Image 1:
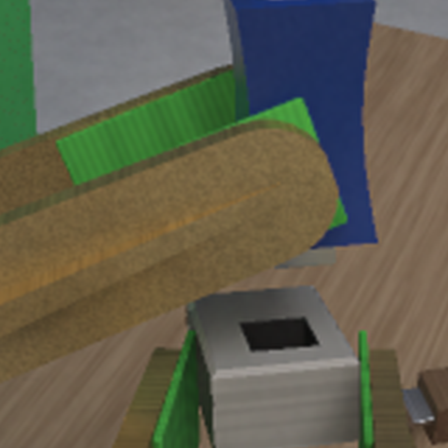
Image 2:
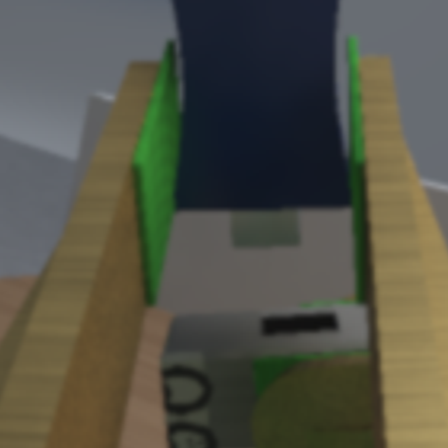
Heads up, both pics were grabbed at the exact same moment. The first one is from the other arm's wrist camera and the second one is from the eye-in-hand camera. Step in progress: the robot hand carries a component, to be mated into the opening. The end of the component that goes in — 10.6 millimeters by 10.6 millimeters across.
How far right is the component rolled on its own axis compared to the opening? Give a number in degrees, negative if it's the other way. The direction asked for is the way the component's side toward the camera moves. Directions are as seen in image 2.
-3
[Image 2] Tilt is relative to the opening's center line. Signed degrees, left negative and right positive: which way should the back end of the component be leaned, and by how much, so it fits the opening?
-2°
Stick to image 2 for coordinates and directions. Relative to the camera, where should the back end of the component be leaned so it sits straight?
Away from the camera
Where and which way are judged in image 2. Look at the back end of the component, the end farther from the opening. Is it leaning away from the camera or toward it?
Toward it
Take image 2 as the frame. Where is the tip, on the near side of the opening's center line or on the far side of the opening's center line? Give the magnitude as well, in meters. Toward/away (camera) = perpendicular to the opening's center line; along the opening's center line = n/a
far side, 0.005 m
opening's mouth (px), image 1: (278, 334)
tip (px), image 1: (300, 254)
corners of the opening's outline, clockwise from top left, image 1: (240, 323), (303, 317), (318, 345), (252, 351)
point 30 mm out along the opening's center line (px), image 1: (278, 168)
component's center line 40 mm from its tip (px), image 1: (293, 28)
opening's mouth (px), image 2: (299, 323)
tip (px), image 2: (267, 239)
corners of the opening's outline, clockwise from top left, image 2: (262, 316), (334, 311), (338, 330), (262, 335)
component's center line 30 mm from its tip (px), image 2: (261, 52)
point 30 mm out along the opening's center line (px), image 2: (285, 135)
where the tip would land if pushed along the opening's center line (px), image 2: (273, 317)
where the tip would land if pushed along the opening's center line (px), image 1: (300, 322)
